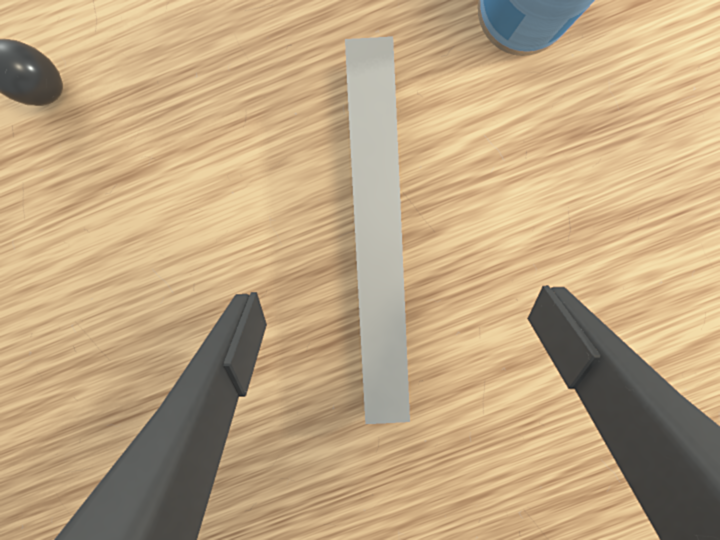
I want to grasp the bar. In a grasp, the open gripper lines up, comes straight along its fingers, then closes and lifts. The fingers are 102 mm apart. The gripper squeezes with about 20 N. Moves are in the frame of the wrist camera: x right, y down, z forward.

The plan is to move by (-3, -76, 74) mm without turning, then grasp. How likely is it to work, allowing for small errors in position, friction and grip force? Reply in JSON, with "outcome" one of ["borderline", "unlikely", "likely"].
{"outcome": "likely"}

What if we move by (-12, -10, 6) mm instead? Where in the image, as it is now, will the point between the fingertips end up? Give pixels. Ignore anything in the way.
(365, 278)

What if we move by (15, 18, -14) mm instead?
(447, 364)
